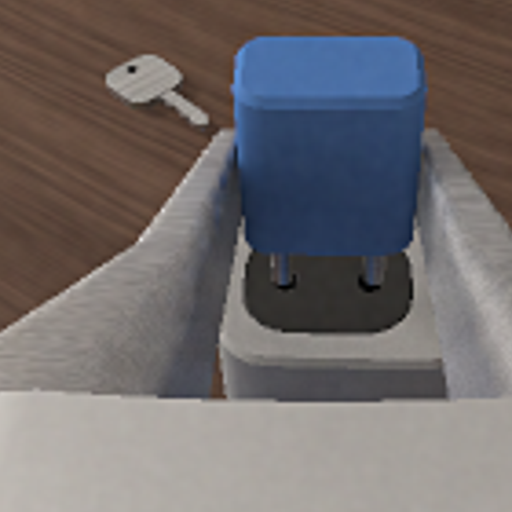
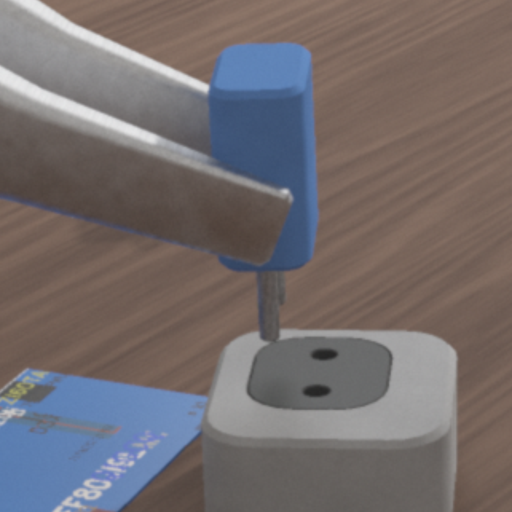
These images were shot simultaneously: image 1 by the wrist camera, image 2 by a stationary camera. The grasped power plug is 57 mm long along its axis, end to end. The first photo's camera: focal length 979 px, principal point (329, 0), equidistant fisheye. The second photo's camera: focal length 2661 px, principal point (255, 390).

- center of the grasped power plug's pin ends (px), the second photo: (273, 320)
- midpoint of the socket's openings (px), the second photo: (320, 372)
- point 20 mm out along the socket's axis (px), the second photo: (318, 286)
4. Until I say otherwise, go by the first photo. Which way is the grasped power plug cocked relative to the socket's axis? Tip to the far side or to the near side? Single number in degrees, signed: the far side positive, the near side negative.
1
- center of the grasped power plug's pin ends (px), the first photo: (328, 279)
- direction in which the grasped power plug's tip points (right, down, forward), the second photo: [0.05, 0.90, 0.42]
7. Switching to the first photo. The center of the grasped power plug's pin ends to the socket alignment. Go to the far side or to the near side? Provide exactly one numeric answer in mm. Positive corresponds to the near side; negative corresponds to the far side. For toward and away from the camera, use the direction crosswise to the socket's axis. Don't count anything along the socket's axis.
-9.8
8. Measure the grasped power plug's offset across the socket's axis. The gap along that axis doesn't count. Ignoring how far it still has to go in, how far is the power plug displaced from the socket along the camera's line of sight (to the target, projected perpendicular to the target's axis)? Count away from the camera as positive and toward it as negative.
-9.8 mm
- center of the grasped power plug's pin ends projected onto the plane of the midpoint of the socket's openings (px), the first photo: (328, 314)
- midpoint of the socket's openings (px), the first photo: (328, 280)
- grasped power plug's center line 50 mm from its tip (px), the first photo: (329, 96)
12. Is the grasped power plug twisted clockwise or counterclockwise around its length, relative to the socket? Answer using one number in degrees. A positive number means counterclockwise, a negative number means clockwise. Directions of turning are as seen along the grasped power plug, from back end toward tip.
2
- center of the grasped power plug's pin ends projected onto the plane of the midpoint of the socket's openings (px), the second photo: (274, 372)
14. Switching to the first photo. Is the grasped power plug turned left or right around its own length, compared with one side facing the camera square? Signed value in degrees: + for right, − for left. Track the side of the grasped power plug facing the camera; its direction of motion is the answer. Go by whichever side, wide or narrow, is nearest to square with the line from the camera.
0
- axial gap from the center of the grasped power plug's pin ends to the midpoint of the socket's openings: 12.1 mm
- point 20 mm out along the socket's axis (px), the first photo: (328, 219)
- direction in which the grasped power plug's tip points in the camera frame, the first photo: [-0.01, 0.83, 0.56]
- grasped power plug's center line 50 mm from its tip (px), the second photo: (261, 98)
